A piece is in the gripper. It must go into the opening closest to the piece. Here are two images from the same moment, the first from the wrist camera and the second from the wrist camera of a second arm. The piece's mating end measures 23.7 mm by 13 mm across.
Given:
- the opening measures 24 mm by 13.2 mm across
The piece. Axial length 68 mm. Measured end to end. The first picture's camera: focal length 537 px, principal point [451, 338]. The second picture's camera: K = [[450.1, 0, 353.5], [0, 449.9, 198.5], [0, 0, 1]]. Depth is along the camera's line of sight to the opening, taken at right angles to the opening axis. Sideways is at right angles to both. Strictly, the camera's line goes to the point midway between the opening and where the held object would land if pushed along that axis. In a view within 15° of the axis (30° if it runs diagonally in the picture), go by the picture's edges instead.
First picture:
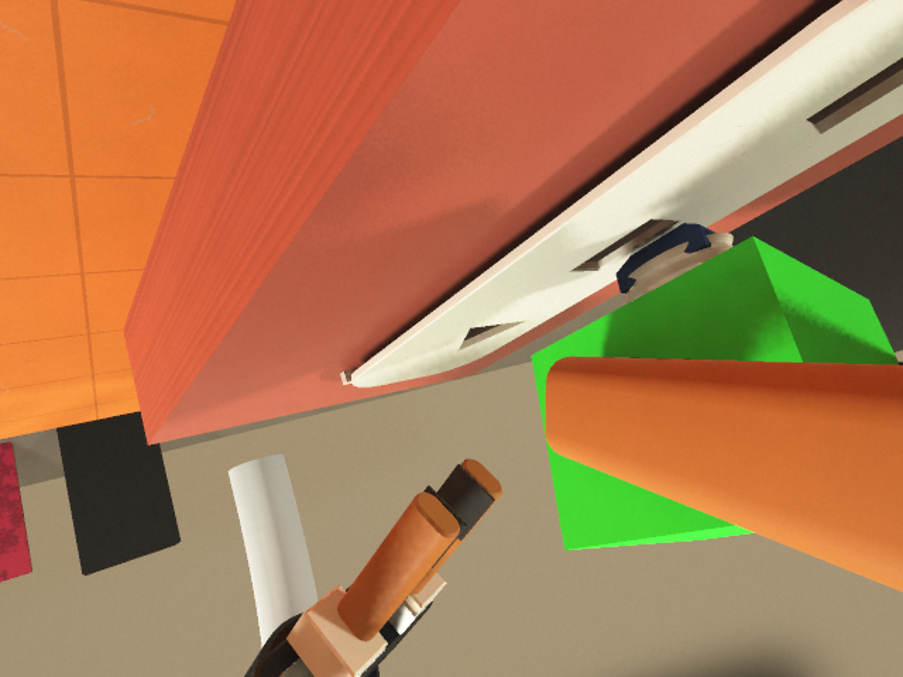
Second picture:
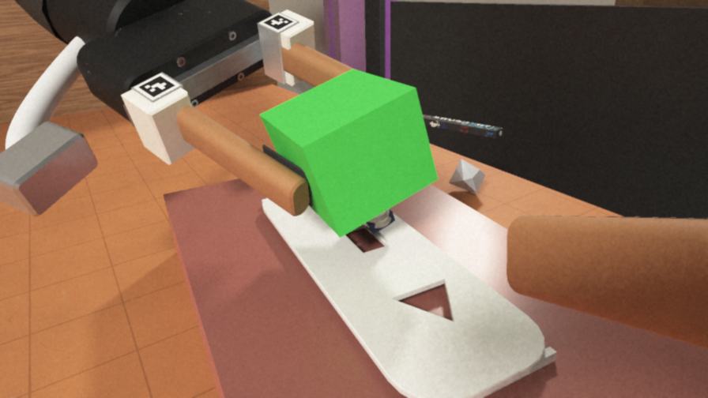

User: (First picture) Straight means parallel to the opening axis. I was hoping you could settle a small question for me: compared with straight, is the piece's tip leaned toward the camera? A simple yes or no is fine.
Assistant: No

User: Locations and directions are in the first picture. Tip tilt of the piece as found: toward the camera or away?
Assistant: As found, the tip is tilted 16° away from the camera.

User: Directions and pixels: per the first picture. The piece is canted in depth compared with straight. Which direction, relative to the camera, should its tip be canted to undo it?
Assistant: Toward the camera

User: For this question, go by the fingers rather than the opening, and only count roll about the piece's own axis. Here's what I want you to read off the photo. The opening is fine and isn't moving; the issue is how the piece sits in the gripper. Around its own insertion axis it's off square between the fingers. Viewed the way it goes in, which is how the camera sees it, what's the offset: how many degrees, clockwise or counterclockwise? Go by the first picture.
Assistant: 20 degrees clockwise

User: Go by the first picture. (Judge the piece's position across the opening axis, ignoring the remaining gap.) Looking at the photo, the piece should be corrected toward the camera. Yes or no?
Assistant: Yes

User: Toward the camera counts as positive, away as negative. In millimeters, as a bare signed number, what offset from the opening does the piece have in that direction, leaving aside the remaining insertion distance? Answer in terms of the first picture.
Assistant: -5.9

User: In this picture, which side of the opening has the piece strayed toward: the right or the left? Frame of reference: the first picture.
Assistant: It has strayed toward the right.

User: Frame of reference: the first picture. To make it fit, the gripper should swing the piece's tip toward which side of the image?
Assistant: Left
